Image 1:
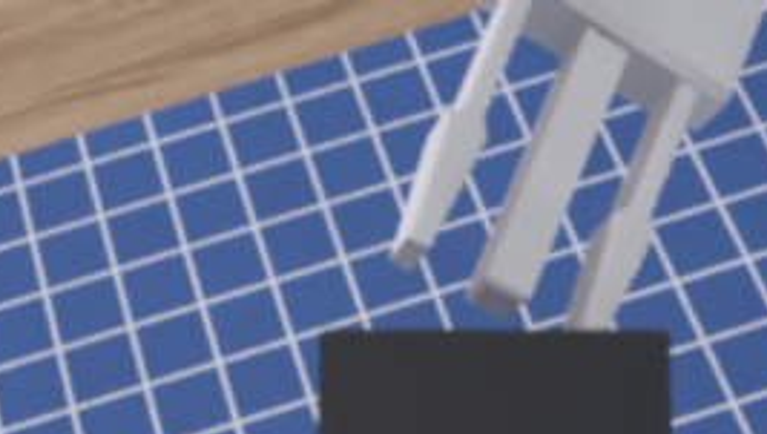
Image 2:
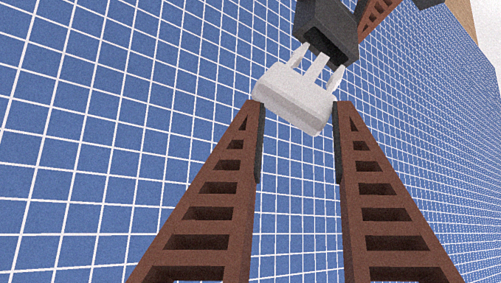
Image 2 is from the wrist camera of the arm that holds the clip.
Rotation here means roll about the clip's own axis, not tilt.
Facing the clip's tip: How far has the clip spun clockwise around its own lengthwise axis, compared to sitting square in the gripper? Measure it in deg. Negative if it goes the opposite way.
-26
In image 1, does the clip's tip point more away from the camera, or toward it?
Toward
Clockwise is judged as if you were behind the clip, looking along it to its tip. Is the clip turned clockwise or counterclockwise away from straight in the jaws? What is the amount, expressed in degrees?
Clockwise, 26°
